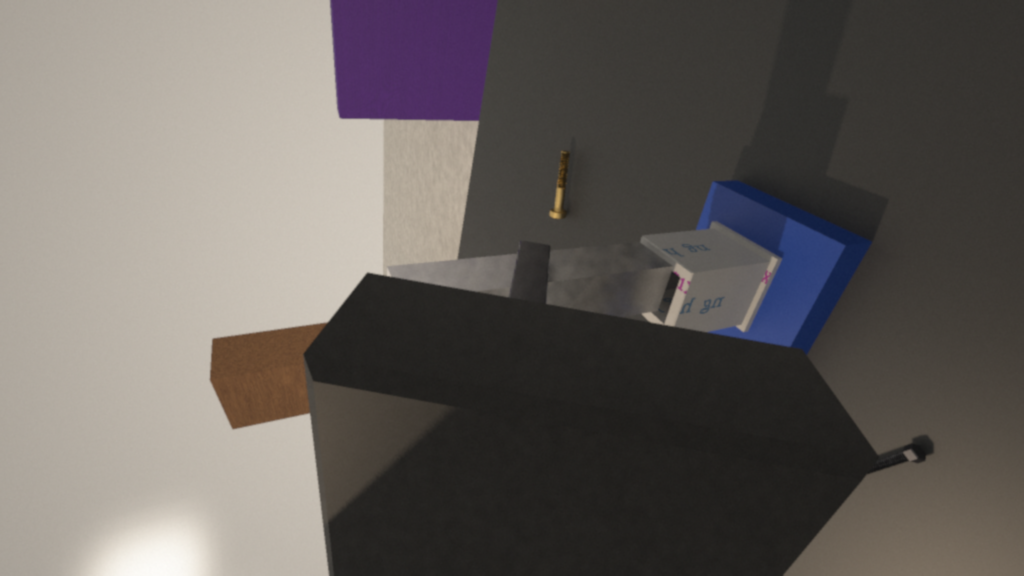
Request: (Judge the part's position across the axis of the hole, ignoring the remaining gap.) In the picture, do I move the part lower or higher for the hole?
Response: Move it lower in the picture.
